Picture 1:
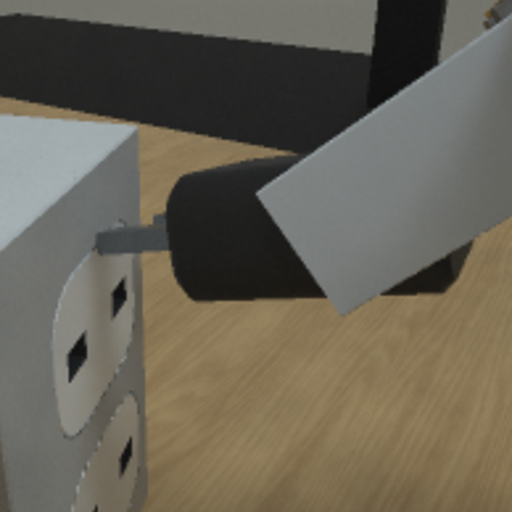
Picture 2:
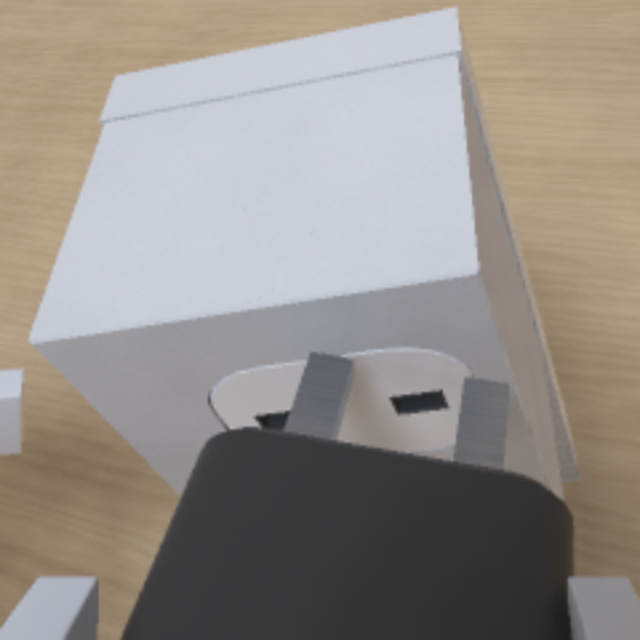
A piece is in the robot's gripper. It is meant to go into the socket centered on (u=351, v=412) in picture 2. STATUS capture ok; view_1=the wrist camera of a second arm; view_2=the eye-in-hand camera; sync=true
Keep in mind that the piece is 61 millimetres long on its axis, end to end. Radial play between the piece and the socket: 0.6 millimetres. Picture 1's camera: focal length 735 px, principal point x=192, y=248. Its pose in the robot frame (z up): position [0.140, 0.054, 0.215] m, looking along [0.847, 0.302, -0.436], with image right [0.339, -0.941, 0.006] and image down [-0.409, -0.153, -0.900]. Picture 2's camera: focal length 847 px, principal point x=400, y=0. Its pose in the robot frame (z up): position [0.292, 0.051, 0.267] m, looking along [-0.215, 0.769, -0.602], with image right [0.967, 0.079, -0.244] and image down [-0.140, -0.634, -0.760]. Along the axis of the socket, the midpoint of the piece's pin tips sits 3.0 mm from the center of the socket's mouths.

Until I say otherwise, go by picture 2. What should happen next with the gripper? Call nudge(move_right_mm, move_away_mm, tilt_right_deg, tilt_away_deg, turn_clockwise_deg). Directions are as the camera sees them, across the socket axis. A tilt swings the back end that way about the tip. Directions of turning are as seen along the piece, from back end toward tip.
nudge(-8.5, 17.1, 11, 12, -14)
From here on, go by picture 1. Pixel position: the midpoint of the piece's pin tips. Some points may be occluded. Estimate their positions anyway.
x=134, y=231
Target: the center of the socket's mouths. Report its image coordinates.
x=99, y=324
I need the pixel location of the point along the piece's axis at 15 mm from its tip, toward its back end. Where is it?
x=203, y=226
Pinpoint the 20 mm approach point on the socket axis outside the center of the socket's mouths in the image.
x=201, y=339
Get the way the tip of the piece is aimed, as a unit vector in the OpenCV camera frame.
[-0.90, 0.06, 0.44]
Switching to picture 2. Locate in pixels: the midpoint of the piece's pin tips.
x=408, y=374
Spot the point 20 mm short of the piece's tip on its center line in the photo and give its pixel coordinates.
x=380, y=511
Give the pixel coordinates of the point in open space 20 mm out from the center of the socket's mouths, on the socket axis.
x=346, y=557
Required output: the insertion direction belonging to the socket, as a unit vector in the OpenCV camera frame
[-0.01, -0.62, 0.79]
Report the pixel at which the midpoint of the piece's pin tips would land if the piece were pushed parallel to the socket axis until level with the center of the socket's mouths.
x=408, y=354
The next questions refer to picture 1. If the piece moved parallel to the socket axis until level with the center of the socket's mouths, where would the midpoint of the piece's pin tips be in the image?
x=119, y=230
